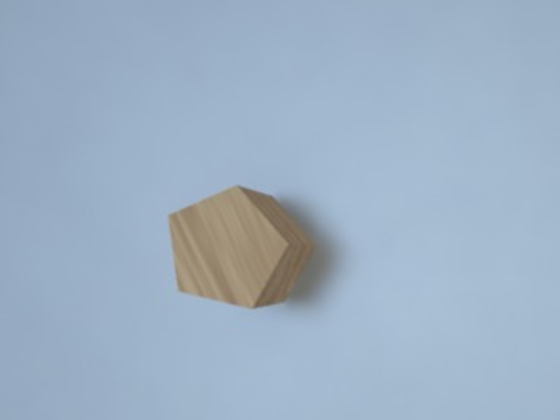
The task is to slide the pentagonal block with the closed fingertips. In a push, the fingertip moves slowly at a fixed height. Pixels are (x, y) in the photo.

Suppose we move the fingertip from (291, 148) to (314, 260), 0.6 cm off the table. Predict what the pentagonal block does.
It slides, and turns clockwise by about 25° (seen from above).
